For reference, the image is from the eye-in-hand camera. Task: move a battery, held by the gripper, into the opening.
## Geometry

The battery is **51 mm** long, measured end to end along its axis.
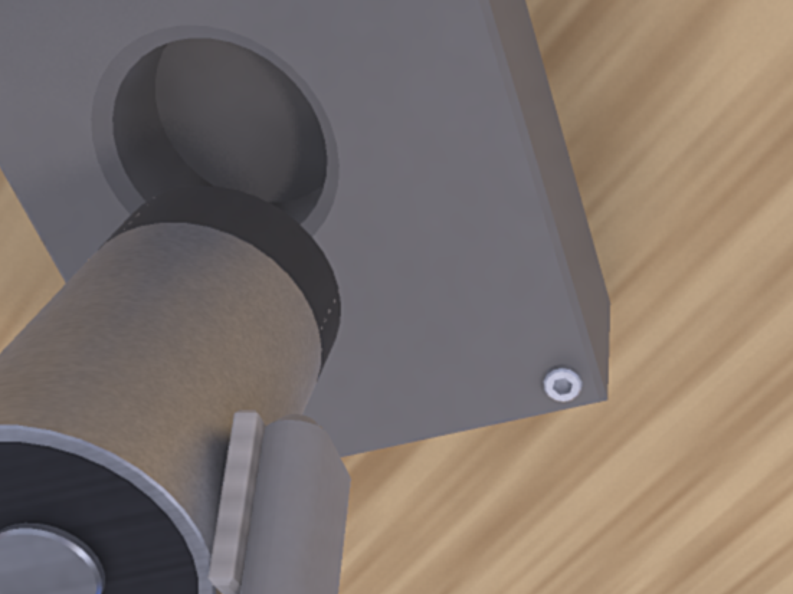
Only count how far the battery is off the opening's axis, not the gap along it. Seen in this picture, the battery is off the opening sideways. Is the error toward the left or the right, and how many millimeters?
Toward the right, 8.6 mm
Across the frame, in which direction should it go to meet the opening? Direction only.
left
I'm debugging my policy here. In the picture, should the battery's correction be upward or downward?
Upward
